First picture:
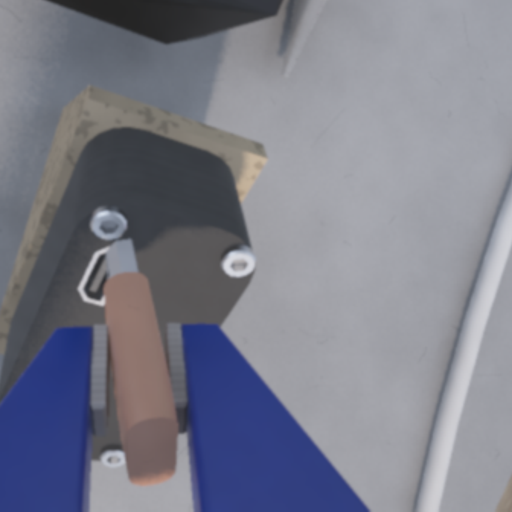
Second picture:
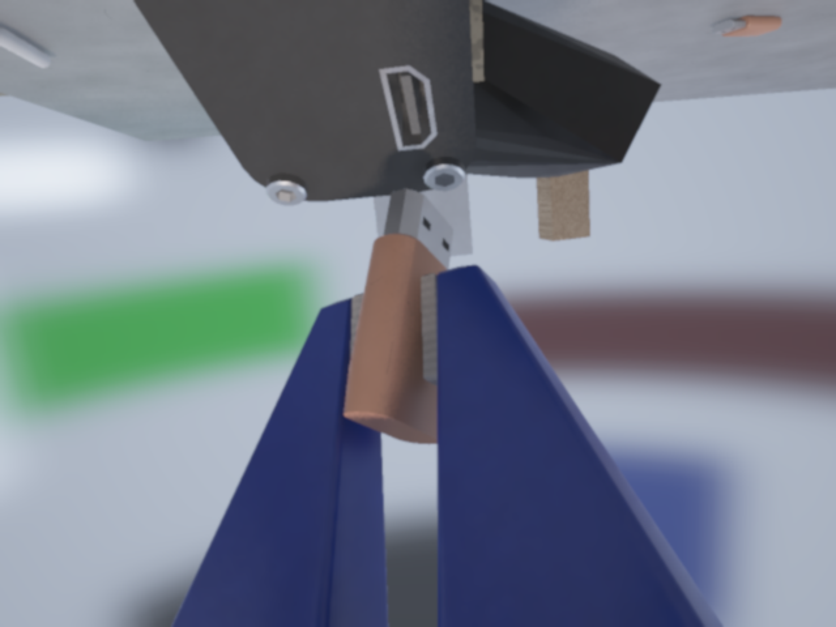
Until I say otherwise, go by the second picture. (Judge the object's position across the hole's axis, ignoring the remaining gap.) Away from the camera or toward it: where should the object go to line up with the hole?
Toward it

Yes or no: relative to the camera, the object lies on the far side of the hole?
Yes

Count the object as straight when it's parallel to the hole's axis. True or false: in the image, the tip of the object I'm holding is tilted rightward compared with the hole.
True

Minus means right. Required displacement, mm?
1.9 mm

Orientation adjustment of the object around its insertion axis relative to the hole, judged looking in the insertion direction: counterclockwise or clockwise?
clockwise

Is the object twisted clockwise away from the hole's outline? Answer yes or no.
No

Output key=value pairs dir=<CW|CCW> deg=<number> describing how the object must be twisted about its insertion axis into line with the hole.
dir=CW deg=23
